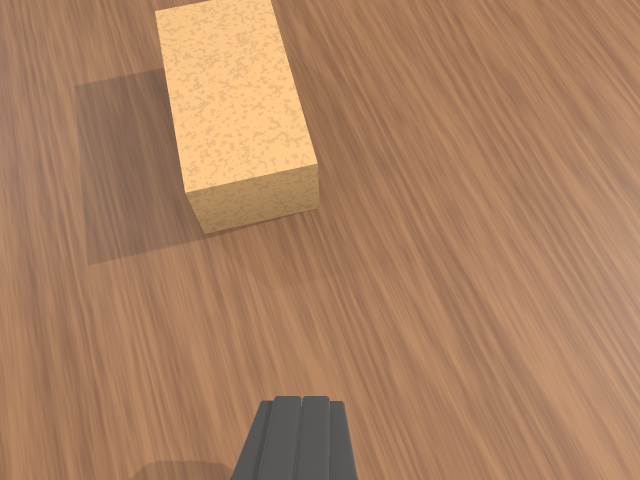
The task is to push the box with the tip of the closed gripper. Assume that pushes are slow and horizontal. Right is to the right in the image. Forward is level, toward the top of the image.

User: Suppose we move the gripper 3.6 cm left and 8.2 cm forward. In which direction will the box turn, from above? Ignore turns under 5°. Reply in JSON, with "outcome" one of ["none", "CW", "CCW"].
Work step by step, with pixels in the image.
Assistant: The push goes from (302, 424) to (189, 144).
In the image, it goes mostly up.
The center of mass is at (236, 108). Projected to the push's height, it's at (232, 92).
The push's line passes left of the center of mass.
Pushing up, left of the center of mass, turns it clockwise.
Answer: {"outcome": "CW"}
